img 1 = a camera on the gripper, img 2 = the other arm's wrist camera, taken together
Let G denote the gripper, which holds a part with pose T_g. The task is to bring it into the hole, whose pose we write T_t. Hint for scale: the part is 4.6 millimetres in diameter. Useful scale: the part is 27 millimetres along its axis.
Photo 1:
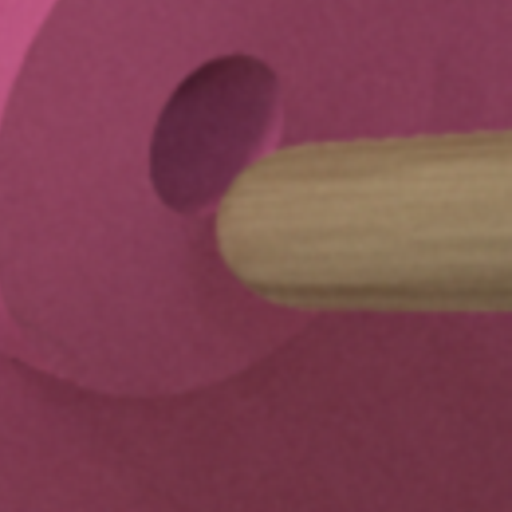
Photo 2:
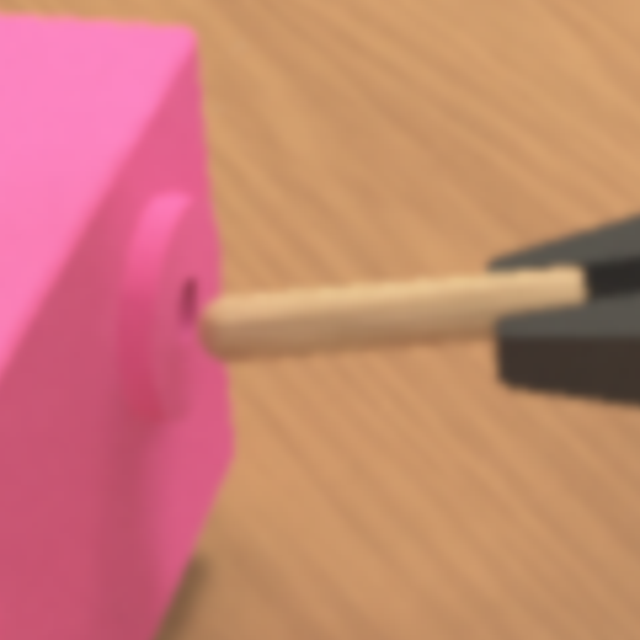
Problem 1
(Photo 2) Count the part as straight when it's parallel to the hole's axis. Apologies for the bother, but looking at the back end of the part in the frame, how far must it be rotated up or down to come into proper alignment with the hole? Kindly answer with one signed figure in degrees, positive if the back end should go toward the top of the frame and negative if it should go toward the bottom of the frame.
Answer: -11°
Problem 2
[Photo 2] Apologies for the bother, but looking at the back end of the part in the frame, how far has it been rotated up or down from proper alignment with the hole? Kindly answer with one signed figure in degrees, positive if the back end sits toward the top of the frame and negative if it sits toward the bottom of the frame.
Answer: +11°
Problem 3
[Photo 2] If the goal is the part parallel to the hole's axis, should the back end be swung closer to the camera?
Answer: Yes
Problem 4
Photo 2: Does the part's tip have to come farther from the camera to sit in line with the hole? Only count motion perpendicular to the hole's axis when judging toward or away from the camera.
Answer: Yes
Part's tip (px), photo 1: [241, 229]
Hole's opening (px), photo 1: [216, 135]
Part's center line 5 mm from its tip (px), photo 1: [411, 223]
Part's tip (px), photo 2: [197, 332]
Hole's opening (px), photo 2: [188, 310]
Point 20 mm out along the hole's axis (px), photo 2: [468, 340]
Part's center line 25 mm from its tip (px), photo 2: [557, 303]
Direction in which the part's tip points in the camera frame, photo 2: [-0.99, 0.09, -0.06]
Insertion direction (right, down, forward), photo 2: [-0.98, -0.13, 0.15]
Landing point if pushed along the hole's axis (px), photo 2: [178, 330]
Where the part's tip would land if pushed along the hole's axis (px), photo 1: [199, 215]
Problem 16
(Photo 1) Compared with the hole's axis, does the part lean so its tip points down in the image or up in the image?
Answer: Down
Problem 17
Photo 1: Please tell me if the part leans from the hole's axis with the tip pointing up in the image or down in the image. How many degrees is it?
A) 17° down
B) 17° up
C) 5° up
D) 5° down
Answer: A
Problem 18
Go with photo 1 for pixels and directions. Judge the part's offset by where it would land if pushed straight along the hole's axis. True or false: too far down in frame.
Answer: True
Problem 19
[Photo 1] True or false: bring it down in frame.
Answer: False
